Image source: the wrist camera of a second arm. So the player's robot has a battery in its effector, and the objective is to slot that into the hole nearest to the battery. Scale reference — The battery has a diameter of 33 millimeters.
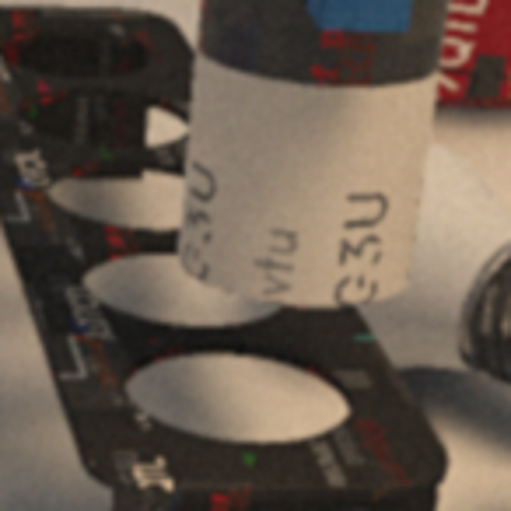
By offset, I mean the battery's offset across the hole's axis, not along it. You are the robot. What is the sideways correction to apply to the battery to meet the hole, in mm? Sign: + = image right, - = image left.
-5.7 mm
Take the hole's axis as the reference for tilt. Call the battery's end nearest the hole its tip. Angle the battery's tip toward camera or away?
away
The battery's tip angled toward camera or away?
toward
